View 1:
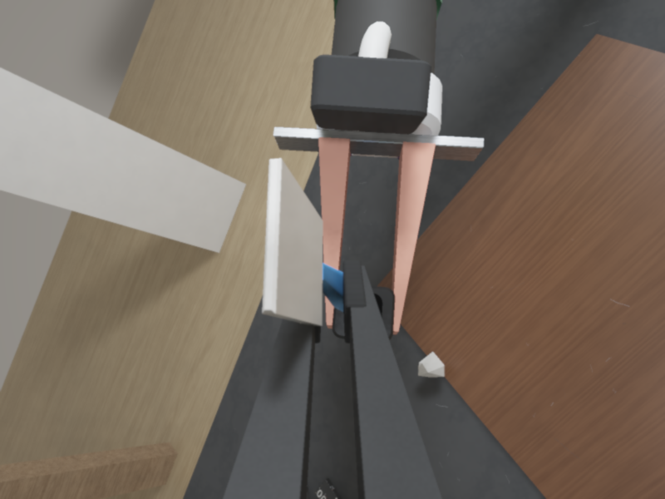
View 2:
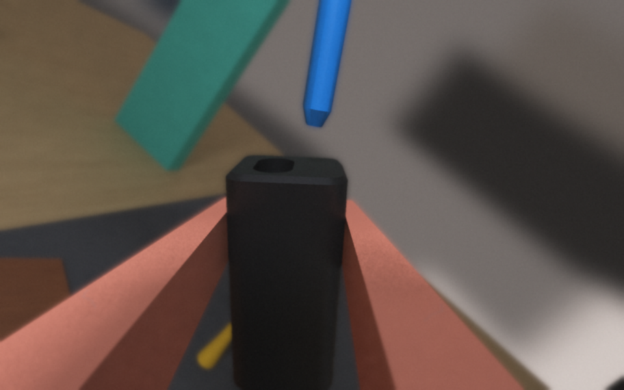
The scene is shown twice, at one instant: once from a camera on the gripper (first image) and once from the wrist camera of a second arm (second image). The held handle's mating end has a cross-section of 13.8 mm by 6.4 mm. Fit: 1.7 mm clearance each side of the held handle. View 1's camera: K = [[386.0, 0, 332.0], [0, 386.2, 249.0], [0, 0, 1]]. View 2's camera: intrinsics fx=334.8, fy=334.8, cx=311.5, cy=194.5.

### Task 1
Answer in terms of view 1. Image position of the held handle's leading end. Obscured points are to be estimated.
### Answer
[352, 301]

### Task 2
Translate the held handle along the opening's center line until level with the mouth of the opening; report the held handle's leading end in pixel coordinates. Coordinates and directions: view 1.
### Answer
[352, 303]

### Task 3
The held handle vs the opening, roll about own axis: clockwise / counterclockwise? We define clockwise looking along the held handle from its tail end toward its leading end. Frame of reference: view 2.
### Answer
Counterclockwise

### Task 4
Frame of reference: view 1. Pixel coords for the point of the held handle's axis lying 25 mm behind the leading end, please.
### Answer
[343, 293]

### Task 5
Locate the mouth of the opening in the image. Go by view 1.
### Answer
[371, 310]

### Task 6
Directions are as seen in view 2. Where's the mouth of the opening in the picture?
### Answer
[274, 164]

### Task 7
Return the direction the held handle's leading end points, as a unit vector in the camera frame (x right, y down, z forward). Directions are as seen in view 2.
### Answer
[-0.17, 0.94, 0.30]

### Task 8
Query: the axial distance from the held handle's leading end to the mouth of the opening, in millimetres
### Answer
10.9

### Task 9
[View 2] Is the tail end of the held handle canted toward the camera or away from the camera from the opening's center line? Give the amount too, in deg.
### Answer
0.7° toward

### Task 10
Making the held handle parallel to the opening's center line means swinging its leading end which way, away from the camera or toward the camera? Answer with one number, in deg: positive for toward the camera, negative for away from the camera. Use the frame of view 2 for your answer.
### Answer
0.7

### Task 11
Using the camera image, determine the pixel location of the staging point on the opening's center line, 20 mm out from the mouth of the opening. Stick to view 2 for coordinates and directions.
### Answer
[275, 83]

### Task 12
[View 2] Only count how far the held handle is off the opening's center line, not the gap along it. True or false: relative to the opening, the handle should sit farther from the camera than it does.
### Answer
True

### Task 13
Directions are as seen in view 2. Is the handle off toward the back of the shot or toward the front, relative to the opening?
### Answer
Toward the front

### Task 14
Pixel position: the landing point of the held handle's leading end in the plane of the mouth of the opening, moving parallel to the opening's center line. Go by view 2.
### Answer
[311, 168]

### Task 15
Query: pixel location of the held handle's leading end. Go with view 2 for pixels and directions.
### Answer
[313, 124]

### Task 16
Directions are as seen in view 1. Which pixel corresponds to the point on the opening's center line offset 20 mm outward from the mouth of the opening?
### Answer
[373, 307]

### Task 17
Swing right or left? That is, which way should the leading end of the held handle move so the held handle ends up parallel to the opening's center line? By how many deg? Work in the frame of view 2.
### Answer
7.3° right

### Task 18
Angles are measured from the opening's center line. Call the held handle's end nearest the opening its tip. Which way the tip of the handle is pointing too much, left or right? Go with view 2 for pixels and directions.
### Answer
It points too much to the left.

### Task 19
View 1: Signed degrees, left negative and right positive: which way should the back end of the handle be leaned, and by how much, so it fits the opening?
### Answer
+7.3°

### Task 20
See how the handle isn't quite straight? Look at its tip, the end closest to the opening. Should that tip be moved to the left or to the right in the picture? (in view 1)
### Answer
Left

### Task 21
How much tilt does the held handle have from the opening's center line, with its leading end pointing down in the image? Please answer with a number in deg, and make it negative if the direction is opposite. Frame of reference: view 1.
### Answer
0.9

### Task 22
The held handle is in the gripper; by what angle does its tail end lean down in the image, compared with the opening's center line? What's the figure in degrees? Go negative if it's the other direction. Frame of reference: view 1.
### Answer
-0.9
